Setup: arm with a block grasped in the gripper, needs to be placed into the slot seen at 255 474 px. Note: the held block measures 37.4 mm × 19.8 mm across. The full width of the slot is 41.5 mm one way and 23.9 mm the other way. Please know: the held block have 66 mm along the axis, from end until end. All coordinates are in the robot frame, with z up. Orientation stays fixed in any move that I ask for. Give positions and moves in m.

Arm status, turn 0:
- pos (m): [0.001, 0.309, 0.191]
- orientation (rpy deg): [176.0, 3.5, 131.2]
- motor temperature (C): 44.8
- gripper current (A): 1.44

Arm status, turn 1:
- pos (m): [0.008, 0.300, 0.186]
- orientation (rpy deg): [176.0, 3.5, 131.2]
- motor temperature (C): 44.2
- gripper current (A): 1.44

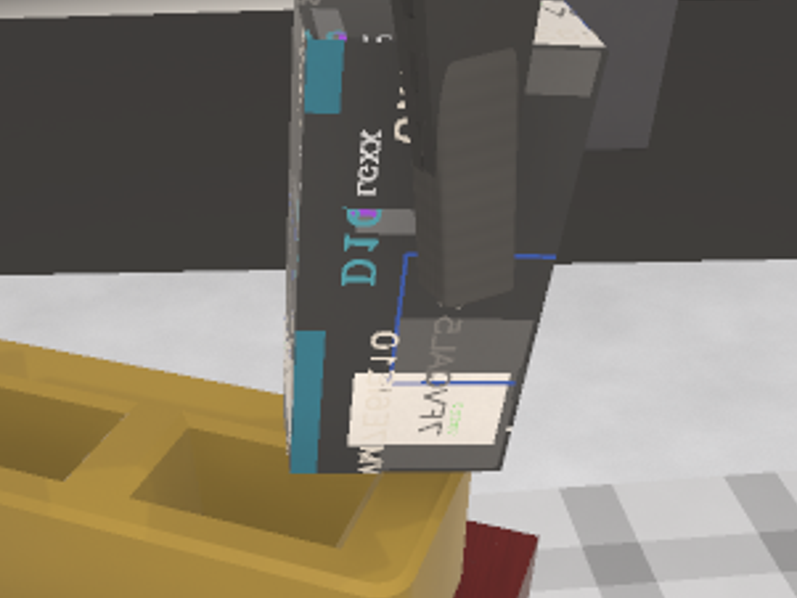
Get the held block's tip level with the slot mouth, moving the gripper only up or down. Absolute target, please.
[0.008, 0.300, 0.179]

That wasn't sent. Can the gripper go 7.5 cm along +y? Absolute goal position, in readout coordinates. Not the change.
[0.008, 0.375, 0.186]

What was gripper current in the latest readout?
1.44 A
